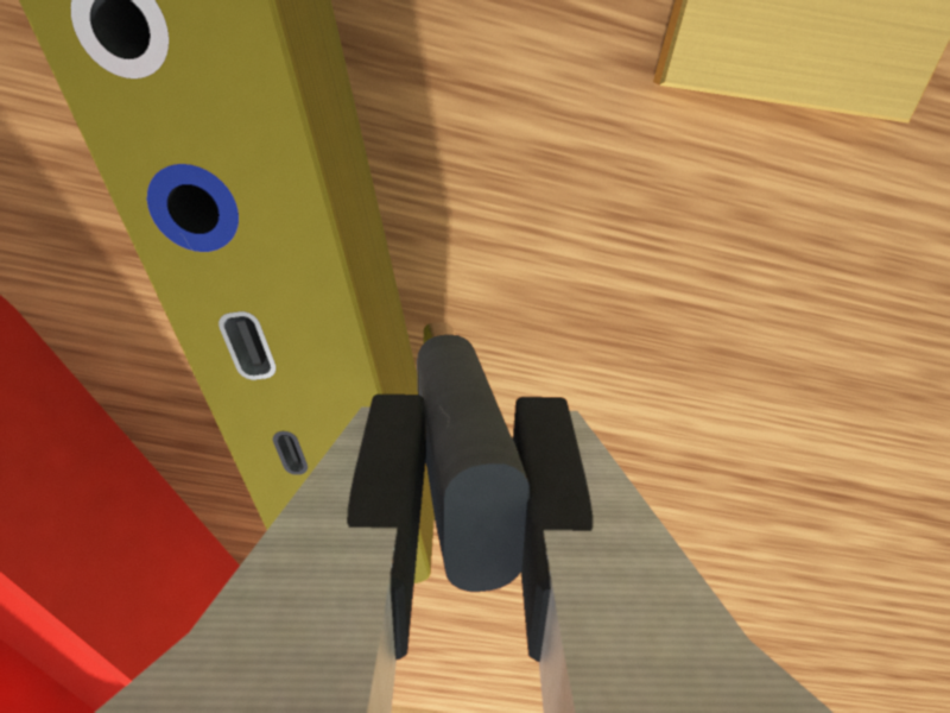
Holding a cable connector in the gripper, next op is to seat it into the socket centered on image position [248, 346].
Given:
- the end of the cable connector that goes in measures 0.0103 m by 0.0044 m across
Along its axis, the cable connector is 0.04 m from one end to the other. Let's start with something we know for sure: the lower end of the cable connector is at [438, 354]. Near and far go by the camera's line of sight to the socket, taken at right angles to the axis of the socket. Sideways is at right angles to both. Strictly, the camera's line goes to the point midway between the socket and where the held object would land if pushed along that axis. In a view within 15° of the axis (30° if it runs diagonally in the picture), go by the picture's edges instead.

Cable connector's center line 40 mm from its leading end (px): [485, 529]
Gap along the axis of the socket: 0.42 cm
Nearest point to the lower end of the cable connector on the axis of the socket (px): [239, 360]
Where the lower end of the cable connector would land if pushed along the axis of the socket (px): [439, 340]
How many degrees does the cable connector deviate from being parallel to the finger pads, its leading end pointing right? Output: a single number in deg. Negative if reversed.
-9
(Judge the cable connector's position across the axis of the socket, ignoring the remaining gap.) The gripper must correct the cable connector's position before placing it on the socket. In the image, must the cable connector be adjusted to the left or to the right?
To the left
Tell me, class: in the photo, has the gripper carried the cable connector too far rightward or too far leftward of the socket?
It has carried it too far rightward.
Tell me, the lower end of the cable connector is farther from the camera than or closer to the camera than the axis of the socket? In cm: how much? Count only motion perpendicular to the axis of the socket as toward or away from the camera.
Closer, 1.30 cm
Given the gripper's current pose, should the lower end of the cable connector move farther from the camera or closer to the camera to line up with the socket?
Farther
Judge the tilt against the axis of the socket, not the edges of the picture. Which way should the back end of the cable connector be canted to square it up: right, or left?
It should be canted left.
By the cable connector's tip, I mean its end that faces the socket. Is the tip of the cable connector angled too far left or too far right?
Too far left
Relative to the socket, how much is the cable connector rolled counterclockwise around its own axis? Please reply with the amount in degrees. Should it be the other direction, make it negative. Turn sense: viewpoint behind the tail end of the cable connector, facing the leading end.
-10
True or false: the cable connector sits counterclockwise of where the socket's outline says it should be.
False.
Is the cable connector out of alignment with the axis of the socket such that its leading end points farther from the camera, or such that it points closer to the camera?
Farther
